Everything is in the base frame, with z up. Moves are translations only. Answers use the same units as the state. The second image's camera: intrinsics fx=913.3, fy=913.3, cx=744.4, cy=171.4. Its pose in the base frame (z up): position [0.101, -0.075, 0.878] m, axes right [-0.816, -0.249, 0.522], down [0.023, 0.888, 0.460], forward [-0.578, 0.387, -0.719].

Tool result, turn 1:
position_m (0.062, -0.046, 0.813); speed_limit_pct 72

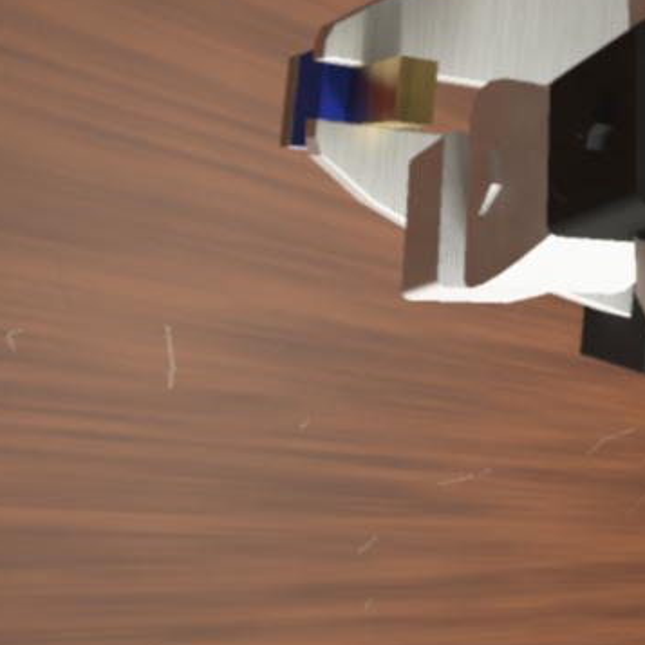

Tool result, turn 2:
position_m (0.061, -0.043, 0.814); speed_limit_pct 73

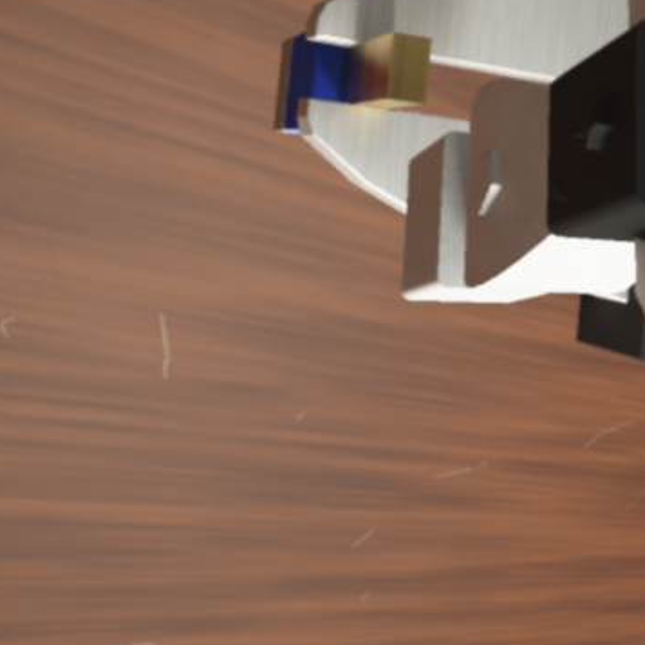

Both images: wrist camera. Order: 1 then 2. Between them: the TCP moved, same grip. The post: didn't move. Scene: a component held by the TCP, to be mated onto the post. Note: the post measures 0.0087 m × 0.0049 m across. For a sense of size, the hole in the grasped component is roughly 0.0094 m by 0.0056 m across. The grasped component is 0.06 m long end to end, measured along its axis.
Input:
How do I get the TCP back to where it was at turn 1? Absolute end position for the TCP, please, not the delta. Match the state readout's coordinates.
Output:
(0.062, -0.046, 0.813)

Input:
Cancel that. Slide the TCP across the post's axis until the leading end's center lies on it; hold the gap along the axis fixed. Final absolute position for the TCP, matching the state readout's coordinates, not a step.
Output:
(0.067, -0.062, 0.805)

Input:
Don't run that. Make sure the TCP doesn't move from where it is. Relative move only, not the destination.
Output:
(0.000, 0.000, 0.000)
